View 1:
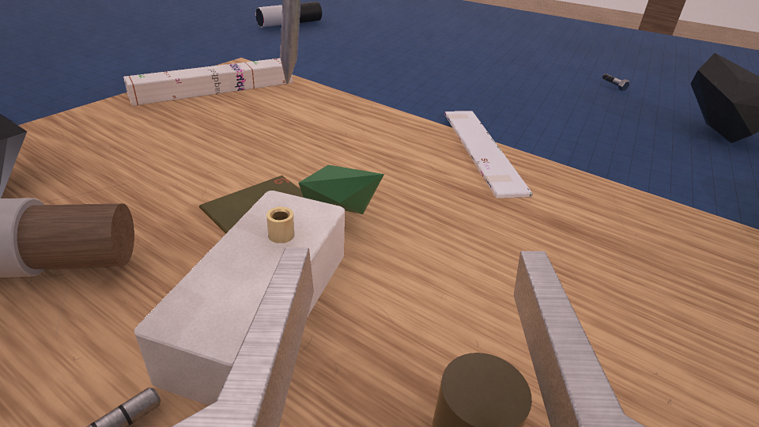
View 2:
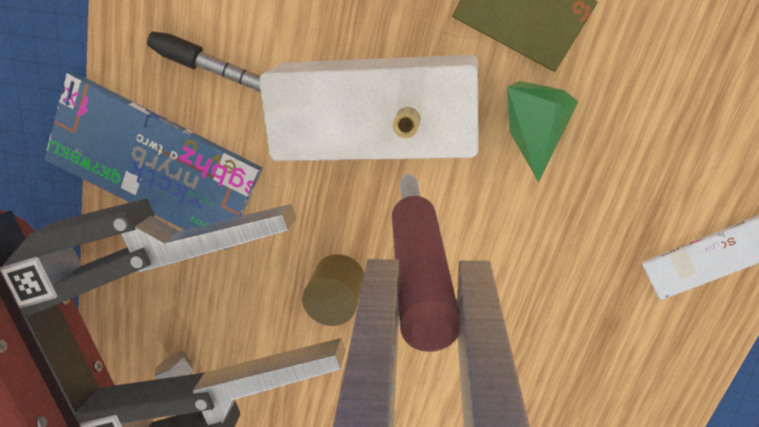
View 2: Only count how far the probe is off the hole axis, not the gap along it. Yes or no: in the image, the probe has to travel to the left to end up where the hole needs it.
Yes
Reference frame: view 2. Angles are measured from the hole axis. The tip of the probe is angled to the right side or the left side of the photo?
It is angled to the left side.
